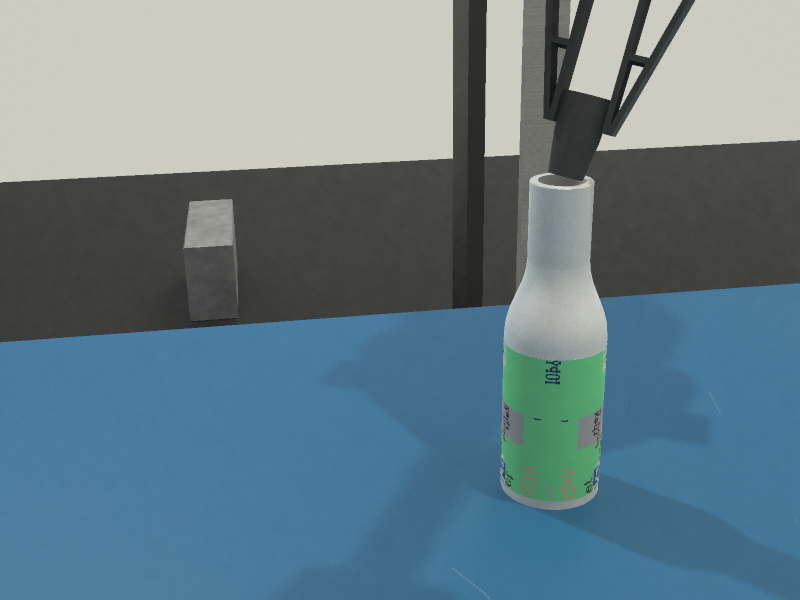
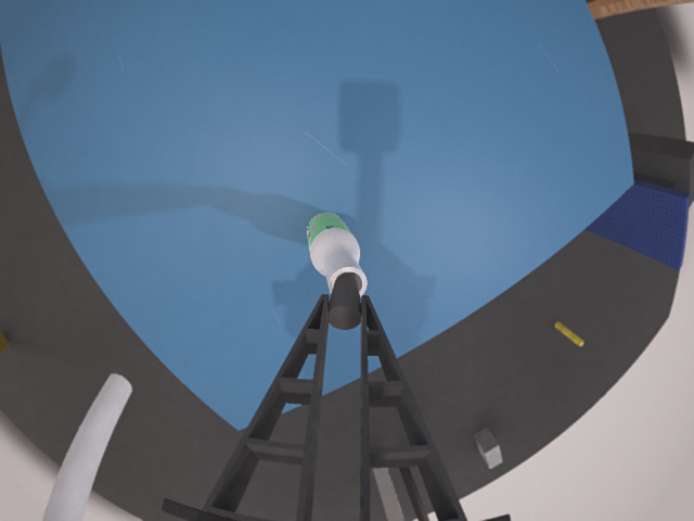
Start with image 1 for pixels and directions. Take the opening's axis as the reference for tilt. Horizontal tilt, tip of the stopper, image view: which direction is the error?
Left
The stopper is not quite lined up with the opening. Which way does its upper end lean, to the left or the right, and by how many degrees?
To the right, 13°
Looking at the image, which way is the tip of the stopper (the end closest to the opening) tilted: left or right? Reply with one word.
left
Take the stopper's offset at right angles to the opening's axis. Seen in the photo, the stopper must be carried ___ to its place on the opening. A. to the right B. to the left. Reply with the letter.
B
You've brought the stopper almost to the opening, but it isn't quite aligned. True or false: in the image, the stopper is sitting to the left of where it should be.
False
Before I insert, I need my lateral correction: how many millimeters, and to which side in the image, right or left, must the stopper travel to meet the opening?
1 mm, left
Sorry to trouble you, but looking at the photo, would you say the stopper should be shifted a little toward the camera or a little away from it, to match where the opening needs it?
away
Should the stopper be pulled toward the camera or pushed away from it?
pushed
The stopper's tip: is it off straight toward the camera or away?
Toward, by 12°.
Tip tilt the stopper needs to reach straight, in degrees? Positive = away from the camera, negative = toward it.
+12°
